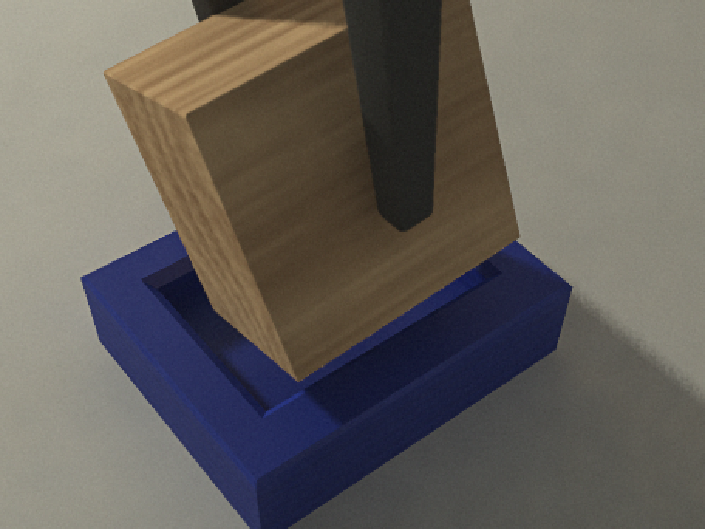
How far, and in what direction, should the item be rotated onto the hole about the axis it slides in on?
3 degrees counterclockwise

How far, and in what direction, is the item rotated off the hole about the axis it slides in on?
3 degrees clockwise

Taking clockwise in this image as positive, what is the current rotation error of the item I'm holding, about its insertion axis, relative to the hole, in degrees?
+3°

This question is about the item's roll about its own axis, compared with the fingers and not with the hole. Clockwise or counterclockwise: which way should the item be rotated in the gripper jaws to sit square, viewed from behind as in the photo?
Counterclockwise

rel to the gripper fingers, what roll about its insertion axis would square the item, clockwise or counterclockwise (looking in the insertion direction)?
counterclockwise

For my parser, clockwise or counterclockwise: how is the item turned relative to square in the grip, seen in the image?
clockwise

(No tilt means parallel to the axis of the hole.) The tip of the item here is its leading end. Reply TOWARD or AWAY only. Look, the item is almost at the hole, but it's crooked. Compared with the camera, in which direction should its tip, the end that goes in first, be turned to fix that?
AWAY

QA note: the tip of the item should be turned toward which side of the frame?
Left

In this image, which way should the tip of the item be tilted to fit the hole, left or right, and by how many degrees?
Left, 17 degrees

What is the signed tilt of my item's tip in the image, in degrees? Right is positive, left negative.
17°

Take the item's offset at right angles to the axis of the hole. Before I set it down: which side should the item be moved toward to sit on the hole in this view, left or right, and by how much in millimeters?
Left, 7.3 millimeters

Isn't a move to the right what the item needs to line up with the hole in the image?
No

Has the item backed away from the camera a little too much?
No
